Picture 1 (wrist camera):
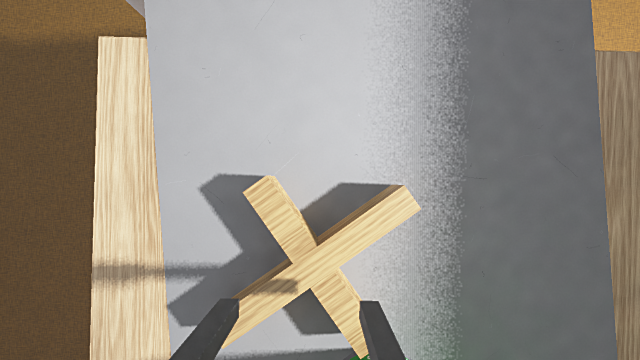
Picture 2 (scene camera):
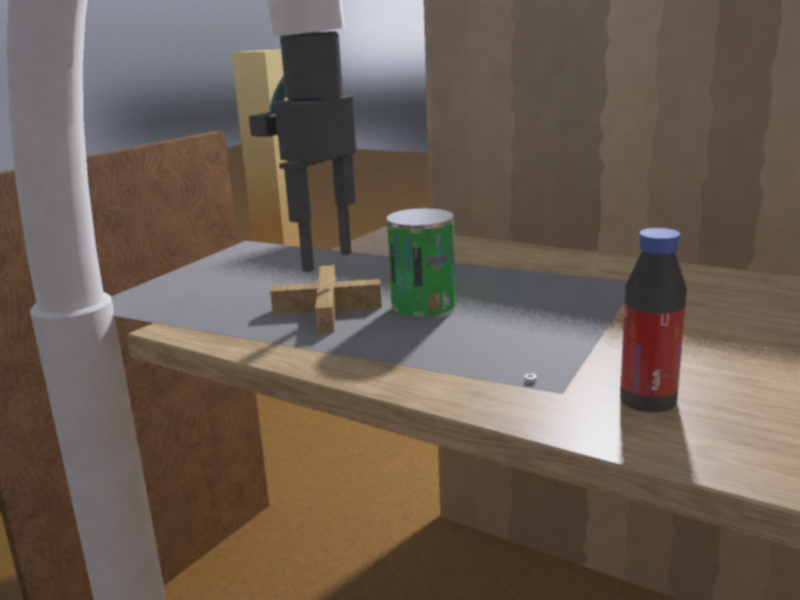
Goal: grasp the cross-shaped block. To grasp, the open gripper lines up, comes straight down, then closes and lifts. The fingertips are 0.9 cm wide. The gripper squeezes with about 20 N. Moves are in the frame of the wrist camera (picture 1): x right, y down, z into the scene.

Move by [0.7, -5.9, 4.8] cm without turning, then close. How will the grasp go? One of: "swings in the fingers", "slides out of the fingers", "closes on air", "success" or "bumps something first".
bumps something first

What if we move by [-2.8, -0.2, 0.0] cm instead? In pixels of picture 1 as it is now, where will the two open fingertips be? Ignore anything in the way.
[185, 301] and [304, 303]

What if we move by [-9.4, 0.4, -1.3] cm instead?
[32, 327] and [162, 329]

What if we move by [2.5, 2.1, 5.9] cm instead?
[298, 297] and [381, 298]

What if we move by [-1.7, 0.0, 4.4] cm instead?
[233, 276] and [323, 277]

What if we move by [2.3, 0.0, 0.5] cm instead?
[285, 302] and [400, 304]

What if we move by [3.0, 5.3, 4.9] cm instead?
[303, 350] and [391, 351]

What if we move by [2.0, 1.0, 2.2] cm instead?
[284, 306] and [386, 308]
